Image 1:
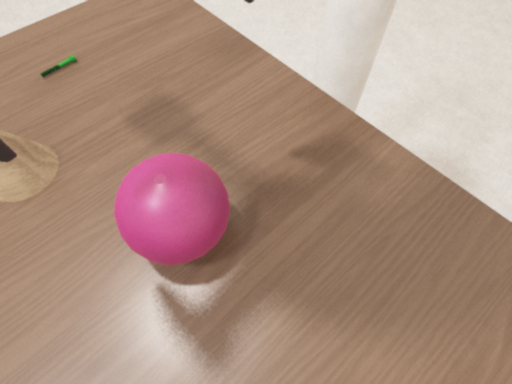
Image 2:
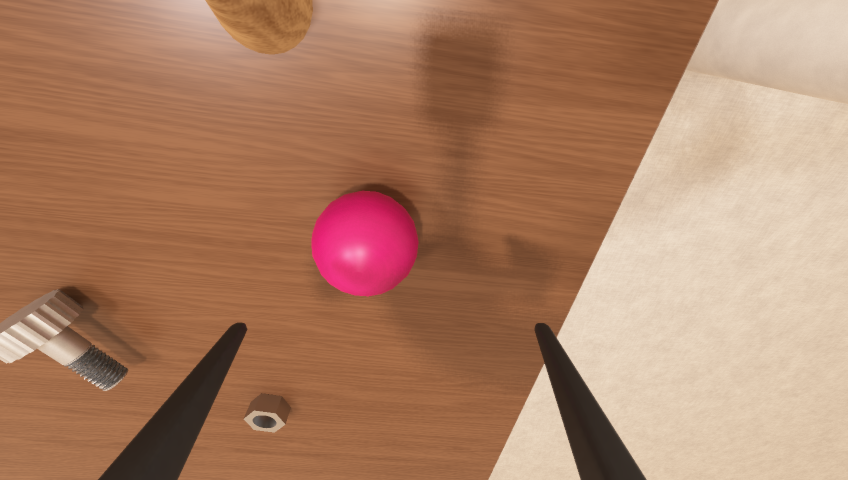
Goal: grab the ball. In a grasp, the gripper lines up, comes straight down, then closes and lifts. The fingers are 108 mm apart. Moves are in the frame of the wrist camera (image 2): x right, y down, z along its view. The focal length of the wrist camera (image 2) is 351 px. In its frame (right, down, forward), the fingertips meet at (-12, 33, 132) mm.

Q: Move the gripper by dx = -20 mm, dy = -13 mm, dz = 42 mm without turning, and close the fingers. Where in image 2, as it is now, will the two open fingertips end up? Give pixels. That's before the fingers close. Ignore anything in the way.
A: (249, 279) and (468, 279)

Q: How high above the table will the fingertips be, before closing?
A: 61 mm

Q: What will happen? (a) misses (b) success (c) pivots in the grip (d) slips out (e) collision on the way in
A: a
